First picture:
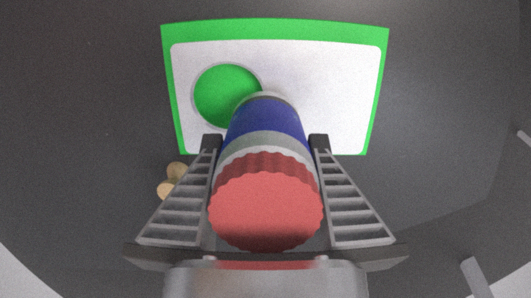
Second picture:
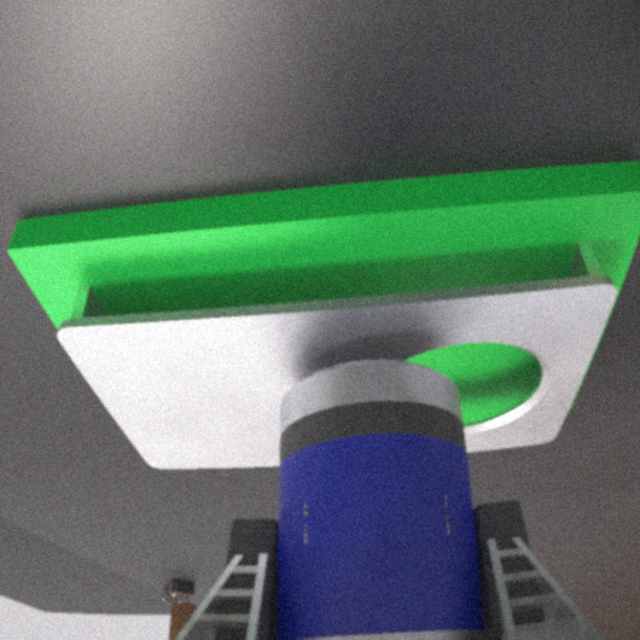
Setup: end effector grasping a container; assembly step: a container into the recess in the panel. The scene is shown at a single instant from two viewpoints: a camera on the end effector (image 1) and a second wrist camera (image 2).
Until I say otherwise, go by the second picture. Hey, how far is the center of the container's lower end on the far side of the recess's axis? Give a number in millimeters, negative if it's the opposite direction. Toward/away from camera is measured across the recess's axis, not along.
-15.2

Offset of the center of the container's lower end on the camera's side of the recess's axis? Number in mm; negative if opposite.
15.2

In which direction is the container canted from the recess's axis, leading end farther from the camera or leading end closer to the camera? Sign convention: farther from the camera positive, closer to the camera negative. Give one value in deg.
-4

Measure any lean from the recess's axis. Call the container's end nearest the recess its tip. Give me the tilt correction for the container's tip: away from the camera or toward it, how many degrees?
Away from the camera, 4°
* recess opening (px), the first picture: [227, 98]
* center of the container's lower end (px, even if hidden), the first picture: [265, 122]
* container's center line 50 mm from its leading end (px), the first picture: [265, 167]
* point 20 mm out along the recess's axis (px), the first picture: [222, 112]
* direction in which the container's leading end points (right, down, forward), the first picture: [0.00, -0.49, 0.87]
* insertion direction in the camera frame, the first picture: [0.00, -0.55, 0.84]
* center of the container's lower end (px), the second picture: [369, 397]
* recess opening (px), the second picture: [459, 395]
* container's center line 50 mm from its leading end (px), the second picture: [379, 616]
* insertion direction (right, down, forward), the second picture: [0.04, -0.75, 0.67]
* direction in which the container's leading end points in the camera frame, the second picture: [0.03, -0.79, 0.61]
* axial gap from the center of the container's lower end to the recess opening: 5.9 mm
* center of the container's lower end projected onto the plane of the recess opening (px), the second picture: [368, 376]
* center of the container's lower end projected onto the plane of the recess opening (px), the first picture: [265, 118]
